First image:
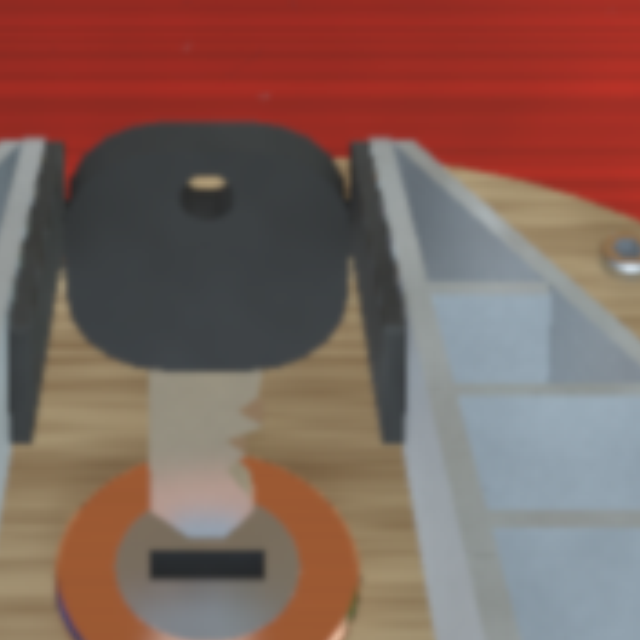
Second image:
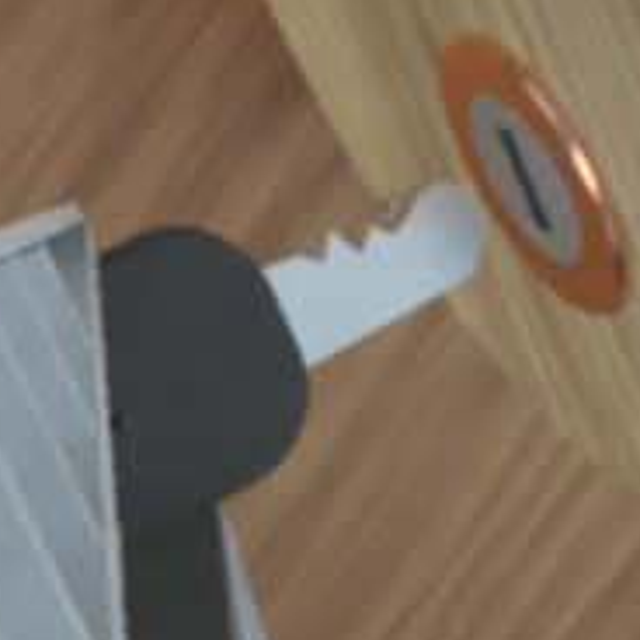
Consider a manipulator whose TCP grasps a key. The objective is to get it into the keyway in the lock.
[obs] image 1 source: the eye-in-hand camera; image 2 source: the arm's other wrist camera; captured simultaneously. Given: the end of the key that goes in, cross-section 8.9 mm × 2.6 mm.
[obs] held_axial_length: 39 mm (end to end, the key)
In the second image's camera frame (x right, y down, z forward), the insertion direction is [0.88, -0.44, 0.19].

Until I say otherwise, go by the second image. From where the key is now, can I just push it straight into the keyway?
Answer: Yes. It's lined up and straight, so slide it straight in.
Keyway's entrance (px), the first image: (207, 564)
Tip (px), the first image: (207, 524)
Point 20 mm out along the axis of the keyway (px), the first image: (207, 380)
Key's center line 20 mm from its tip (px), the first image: (207, 336)
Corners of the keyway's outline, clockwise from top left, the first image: (149, 549), (264, 549), (265, 580), (148, 580)
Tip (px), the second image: (476, 204)
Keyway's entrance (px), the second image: (523, 178)
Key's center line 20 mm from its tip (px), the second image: (257, 325)
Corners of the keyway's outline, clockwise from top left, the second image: (493, 123), (510, 129), (554, 234), (536, 226)
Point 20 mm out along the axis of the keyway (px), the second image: (307, 298)
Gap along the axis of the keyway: 4.4 mm
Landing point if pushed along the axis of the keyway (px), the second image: (523, 178)
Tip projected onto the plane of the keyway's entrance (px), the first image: (207, 563)
